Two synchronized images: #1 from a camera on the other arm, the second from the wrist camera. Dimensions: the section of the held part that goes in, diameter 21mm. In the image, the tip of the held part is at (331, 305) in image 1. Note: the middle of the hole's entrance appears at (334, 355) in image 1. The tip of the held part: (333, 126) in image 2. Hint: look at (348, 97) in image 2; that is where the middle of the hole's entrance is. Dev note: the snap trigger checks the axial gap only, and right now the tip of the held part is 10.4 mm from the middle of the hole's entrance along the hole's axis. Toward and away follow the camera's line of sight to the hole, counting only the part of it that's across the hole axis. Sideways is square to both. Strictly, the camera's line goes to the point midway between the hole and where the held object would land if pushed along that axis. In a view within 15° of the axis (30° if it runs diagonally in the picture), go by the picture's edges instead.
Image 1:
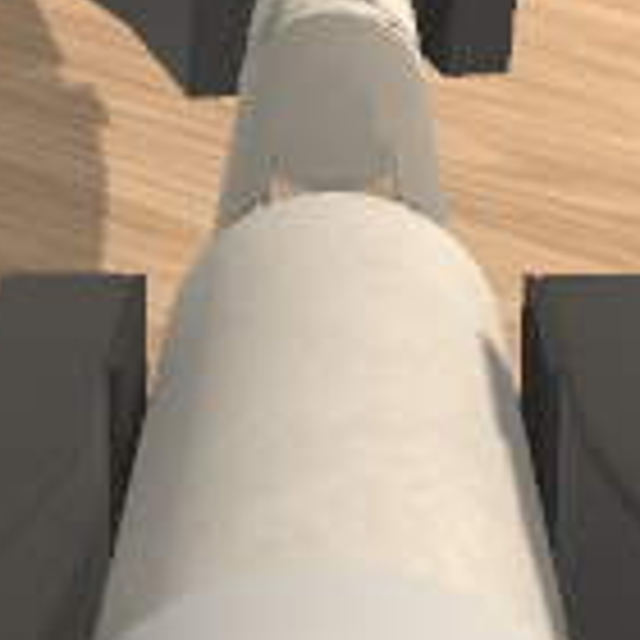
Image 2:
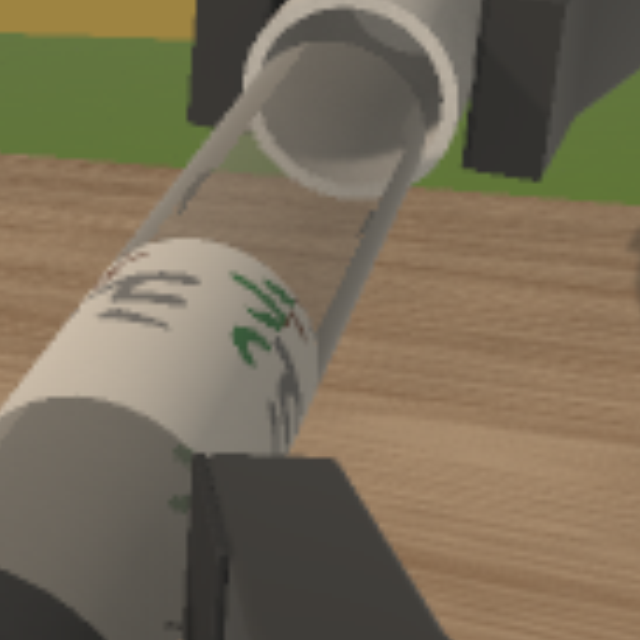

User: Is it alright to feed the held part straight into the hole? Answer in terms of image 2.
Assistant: Yes. It's lined up and straight, so guide it straight in.
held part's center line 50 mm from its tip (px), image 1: (332, 129)
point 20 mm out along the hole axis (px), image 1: (335, 261)
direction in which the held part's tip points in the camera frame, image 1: [0.02, 0.20, -0.98]
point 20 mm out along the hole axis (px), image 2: (314, 153)
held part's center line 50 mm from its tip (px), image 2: (227, 304)
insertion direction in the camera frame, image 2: [0.32, -0.28, 0.90]
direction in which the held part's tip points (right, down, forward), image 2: [0.32, -0.28, 0.90]
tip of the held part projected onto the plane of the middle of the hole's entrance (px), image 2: (350, 98)
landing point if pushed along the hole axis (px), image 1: (331, 357)
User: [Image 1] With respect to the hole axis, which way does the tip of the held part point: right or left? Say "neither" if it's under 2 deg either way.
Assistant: neither
